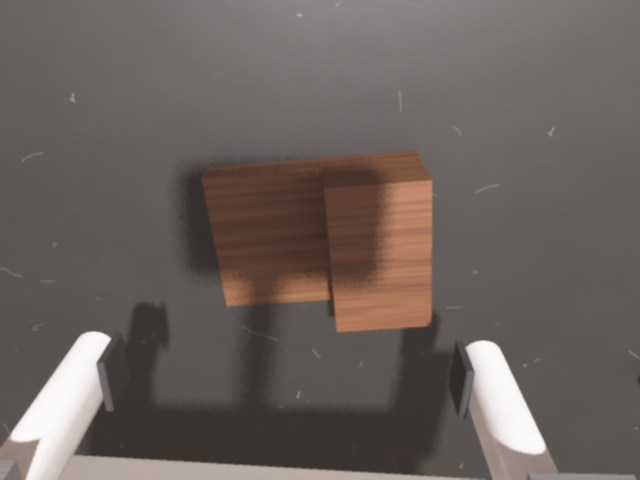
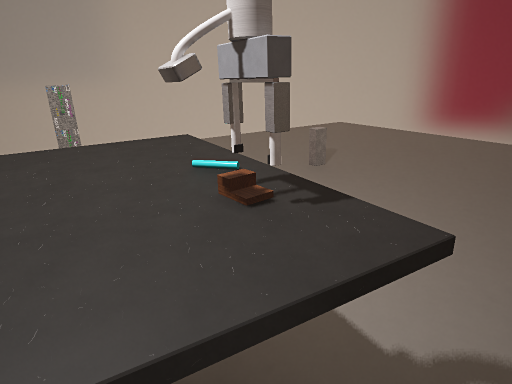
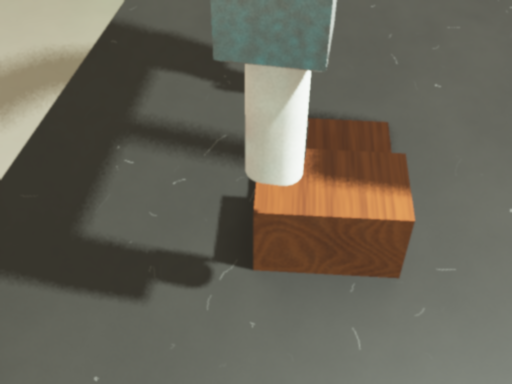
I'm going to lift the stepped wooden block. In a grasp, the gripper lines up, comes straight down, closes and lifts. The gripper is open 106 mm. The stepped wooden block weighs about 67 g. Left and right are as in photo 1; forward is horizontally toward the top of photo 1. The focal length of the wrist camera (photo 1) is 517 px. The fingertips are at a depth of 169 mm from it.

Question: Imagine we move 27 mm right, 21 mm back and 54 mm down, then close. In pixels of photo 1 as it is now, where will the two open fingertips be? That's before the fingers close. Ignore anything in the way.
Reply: (238, 314) and (480, 320)

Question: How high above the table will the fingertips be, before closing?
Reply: 13 mm

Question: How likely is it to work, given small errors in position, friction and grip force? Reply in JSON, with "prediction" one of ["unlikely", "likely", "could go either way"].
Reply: {"prediction": "unlikely"}
